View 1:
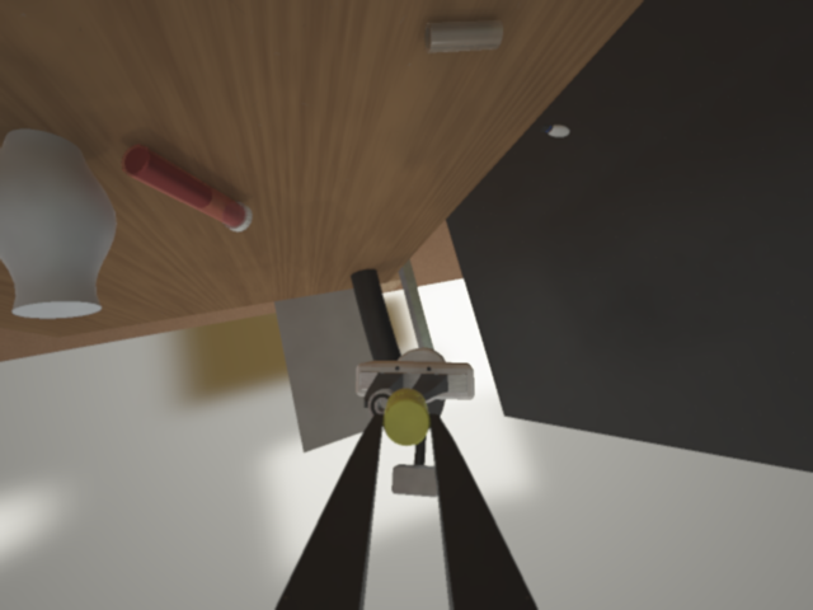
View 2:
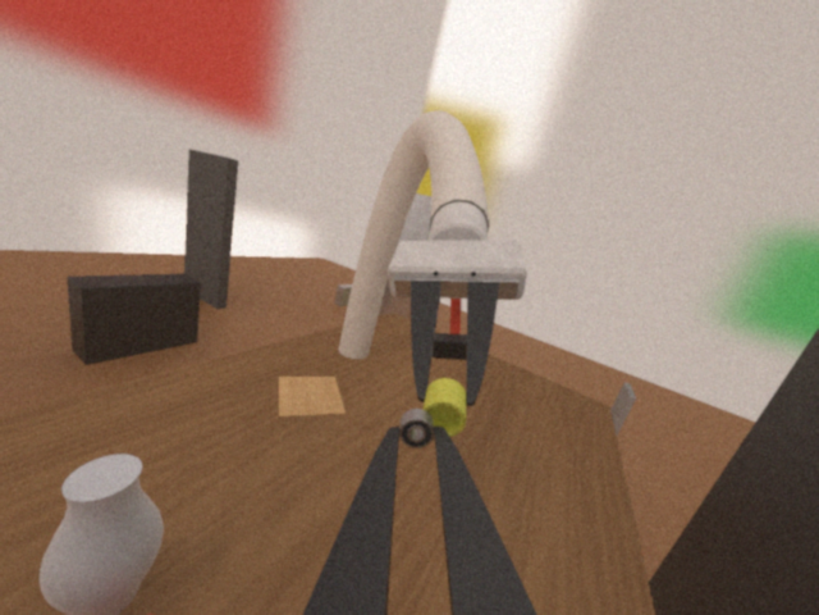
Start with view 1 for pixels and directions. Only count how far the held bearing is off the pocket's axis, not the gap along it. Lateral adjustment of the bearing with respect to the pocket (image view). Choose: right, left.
Right
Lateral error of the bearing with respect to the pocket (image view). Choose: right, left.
Left
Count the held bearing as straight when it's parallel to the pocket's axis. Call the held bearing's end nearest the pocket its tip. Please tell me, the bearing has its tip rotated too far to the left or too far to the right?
Too far to the left.
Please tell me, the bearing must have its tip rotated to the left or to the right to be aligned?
To the right.
